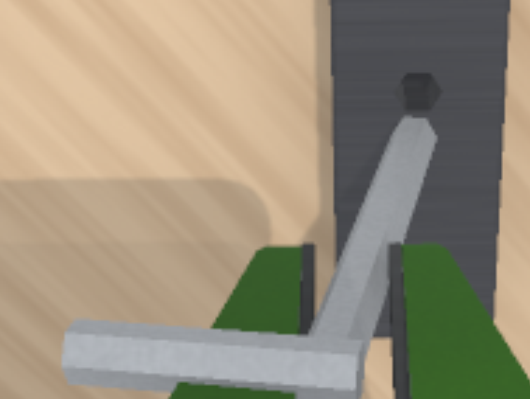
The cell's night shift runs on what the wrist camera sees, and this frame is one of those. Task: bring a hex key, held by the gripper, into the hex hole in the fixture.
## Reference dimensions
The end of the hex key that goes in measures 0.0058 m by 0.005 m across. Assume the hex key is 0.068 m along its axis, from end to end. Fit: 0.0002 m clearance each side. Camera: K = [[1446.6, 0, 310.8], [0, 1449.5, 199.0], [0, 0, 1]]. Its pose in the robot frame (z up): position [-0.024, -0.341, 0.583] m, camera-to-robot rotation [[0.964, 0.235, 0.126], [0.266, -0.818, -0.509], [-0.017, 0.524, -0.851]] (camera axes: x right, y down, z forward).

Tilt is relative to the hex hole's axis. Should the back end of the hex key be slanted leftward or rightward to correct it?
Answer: It should be slanted rightward.
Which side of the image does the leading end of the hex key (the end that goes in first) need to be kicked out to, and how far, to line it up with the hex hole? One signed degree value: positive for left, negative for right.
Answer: 8°
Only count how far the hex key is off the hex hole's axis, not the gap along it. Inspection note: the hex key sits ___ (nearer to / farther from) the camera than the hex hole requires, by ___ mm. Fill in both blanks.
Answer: Farther from, 3.1 mm
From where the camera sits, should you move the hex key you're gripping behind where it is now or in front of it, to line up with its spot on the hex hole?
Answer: In front
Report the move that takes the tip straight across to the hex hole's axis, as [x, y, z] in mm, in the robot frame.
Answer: [-0.3, 3.3, 0.0]
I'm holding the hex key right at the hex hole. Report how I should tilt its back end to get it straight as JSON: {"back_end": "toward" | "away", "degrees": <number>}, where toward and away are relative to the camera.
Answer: {"back_end": "away", "degrees": 12}
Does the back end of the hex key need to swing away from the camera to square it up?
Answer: Yes
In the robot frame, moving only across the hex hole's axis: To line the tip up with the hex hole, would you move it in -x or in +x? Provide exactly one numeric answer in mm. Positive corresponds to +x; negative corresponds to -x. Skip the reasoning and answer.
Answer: -0.3
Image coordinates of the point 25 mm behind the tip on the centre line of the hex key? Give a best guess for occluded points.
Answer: (388, 205)
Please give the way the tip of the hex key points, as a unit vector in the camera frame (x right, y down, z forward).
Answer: [0.18, -0.35, 0.92]
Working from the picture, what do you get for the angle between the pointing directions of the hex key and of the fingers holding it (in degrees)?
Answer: 19
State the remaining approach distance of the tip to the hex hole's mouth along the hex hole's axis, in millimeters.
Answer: 5.6 mm
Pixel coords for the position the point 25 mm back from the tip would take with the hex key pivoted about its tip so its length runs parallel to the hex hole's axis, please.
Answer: (424, 244)
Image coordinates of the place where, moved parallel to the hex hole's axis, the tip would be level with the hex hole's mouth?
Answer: (412, 114)
